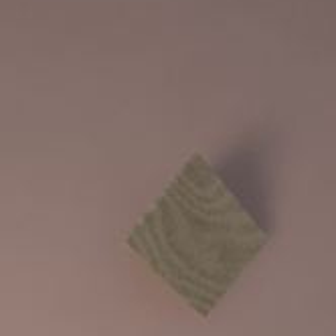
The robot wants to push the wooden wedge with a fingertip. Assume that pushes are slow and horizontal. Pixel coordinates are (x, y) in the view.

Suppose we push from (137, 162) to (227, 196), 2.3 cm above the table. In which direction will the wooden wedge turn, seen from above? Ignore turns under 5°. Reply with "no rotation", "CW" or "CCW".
CW
